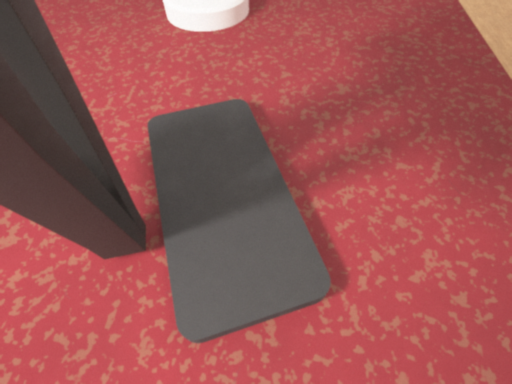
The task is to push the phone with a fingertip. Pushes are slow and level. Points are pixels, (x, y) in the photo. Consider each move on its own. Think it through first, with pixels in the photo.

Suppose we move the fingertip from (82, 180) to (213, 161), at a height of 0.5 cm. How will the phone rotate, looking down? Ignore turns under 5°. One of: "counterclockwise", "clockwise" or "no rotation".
Center of mass: (222, 190)
Looking along the push, its line passes 2.4 cm left of the center of mass.
Pushing on the left turns it clockwise.
Answer: clockwise

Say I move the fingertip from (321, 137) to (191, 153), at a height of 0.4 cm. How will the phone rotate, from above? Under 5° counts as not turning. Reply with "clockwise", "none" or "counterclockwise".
Center of mass: (222, 190)
Looking along the push, its line passes 3.4 cm right of the center of mass.
Pushing on the right turns it counterclockwise.
Answer: counterclockwise

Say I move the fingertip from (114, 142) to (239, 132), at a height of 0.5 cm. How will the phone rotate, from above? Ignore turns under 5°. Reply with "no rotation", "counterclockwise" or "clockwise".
Center of mass: (222, 190)
Looking along the push, its line passes 4.9 cm left of the center of mass.
Pushing on the left turns it clockwise.
Answer: clockwise

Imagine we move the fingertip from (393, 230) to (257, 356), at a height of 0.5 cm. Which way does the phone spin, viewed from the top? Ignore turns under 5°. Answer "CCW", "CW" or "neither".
Center of mass: (222, 190)
Looking along the push, its line passes 8.1 cm left of the center of mass.
Pushing on the left turns it clockwise.
Answer: CW

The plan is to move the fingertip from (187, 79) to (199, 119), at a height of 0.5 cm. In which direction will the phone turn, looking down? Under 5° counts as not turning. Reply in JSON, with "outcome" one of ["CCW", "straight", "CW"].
Center of mass: (222, 190)
Looking along the push, its line passes 0.1 cm right of the center of mass.
That leaves almost no lever to turn it.
Answer: {"outcome": "straight"}

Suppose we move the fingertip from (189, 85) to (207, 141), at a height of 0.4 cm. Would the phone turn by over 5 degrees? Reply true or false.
Center of mass: (222, 190)
The line of the push goes through the center of mass.
That leaves almost no lever to turn it.
Answer: false
